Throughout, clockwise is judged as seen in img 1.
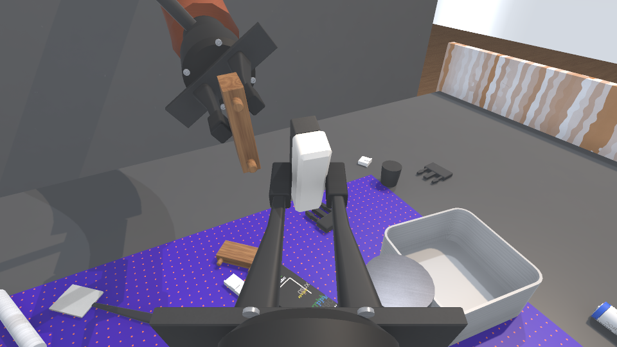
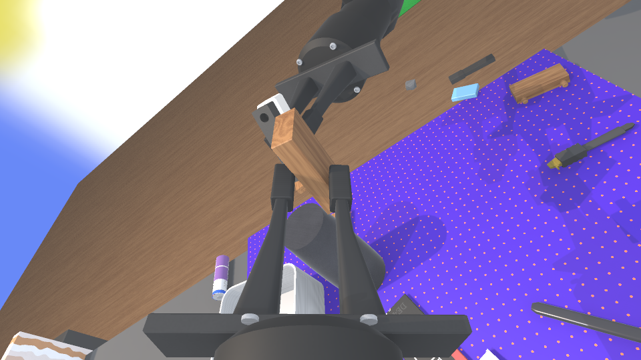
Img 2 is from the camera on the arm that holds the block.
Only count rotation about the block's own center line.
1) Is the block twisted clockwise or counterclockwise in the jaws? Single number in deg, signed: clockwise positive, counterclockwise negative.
31
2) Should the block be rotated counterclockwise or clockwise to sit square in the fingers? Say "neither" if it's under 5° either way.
Counterclockwise
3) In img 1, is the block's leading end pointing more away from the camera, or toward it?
Toward
